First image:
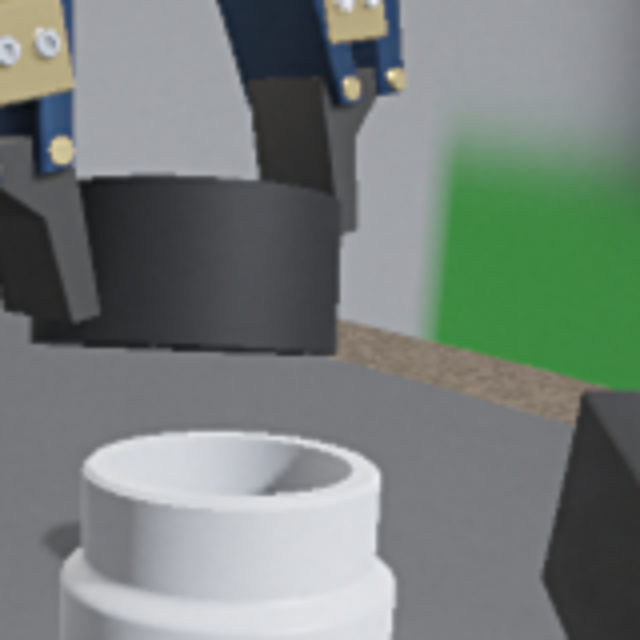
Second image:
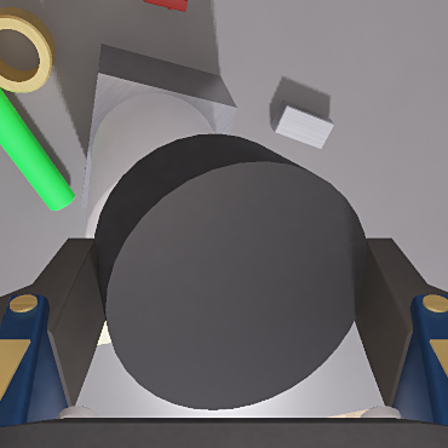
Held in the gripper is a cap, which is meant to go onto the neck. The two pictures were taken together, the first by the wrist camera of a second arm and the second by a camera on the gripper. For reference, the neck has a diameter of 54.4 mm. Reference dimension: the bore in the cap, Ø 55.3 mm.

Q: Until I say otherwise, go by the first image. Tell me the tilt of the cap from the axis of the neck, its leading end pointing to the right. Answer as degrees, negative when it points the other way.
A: -1
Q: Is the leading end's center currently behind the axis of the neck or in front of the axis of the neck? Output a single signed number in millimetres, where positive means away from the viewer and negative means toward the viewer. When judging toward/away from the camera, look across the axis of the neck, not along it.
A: +19.6
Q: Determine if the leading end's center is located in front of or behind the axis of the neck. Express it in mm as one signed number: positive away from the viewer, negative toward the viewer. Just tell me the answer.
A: +19.6
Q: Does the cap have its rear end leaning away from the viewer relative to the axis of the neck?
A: yes
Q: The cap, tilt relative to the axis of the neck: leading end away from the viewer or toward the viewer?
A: toward
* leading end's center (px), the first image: (183, 349)
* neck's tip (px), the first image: (231, 463)
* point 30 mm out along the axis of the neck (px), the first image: (236, 299)
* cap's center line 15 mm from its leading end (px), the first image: (185, 272)
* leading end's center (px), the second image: (209, 249)
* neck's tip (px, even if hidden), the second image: (183, 280)
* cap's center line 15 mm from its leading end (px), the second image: (226, 272)
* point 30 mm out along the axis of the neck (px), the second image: (196, 341)
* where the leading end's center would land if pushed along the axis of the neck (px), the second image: (199, 219)
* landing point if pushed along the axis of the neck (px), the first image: (181, 438)
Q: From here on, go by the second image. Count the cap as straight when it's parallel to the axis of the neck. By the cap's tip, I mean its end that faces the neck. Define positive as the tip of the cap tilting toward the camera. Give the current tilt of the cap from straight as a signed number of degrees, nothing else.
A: -5
